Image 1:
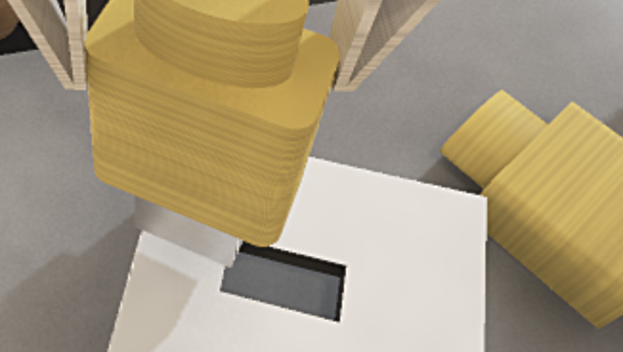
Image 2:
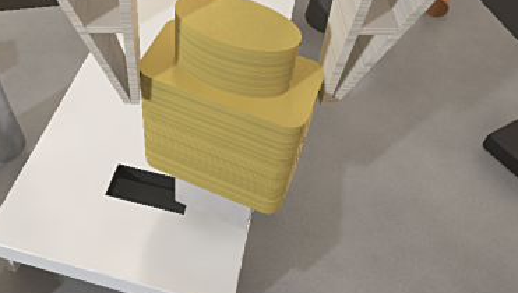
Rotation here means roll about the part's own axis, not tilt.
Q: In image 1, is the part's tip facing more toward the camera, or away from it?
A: away
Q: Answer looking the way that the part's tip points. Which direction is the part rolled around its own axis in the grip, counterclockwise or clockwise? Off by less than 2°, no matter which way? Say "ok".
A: clockwise
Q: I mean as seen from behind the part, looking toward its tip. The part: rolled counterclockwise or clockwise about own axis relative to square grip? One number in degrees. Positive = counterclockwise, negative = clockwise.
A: -24.7
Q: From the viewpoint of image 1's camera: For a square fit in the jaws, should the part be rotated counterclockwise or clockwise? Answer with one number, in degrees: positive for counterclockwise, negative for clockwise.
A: 24.7
